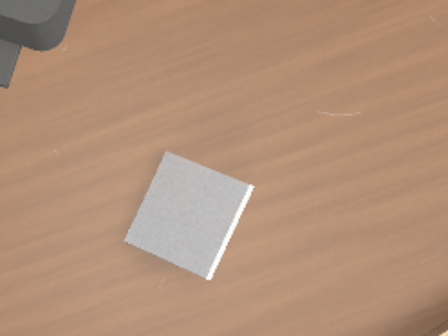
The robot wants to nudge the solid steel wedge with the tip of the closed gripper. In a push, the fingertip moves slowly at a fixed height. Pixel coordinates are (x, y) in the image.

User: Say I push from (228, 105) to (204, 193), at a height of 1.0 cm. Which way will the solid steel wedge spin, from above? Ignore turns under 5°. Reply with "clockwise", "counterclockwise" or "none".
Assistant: none
